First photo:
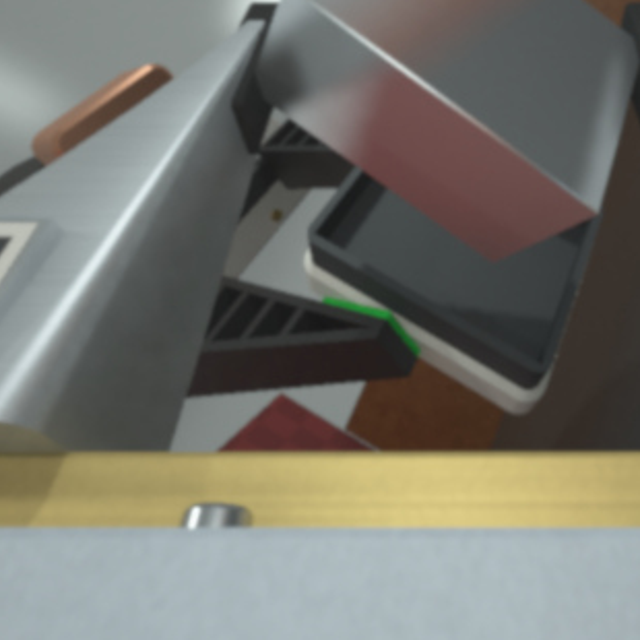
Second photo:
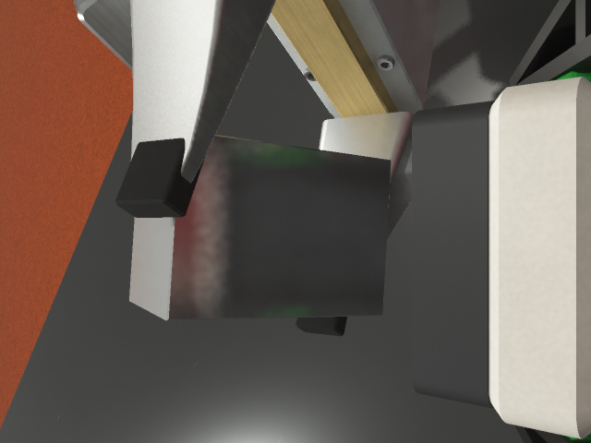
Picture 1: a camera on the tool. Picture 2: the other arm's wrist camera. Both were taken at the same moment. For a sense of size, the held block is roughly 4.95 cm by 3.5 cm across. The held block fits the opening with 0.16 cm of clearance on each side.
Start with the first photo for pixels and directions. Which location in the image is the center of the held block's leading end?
[419, 104]

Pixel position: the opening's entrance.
[462, 219]

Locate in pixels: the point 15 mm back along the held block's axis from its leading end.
[454, 64]

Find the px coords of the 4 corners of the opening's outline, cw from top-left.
[404, 115], [596, 207], [541, 364], [313, 233]

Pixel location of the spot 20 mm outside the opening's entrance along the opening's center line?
[473, 169]

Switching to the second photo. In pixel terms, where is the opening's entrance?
[482, 245]

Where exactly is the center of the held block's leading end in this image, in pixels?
[291, 231]

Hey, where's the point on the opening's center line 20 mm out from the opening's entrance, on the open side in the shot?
[385, 243]

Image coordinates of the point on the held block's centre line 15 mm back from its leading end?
[259, 230]

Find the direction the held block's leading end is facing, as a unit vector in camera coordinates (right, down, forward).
[0.49, 0.01, -0.87]

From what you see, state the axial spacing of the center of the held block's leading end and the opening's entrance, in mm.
34.7

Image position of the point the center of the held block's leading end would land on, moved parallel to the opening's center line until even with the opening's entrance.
[455, 234]

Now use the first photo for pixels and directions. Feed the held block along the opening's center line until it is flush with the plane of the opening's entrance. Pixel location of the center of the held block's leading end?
[409, 202]

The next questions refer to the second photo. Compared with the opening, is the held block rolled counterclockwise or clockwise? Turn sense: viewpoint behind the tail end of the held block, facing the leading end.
counterclockwise

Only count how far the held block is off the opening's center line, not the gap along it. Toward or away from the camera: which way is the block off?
Toward the camera

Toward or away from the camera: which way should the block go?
Away from the camera

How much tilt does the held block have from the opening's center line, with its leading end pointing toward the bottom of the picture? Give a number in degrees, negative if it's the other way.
1

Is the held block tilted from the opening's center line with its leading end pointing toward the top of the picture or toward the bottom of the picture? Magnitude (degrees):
1° down

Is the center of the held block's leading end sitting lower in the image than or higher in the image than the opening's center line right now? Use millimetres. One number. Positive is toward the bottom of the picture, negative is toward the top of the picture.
-2.0

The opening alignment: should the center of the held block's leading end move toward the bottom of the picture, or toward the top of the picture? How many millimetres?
2.0 mm down

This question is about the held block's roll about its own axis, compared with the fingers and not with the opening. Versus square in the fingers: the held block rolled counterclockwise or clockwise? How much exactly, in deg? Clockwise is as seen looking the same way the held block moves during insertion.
27° clockwise

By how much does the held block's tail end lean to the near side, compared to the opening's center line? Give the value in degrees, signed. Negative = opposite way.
-23

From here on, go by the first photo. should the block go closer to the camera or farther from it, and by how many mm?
closer to the camera, 1.9 mm

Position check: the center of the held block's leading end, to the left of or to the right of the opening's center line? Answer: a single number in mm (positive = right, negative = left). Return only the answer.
-12.4

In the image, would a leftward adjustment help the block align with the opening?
No
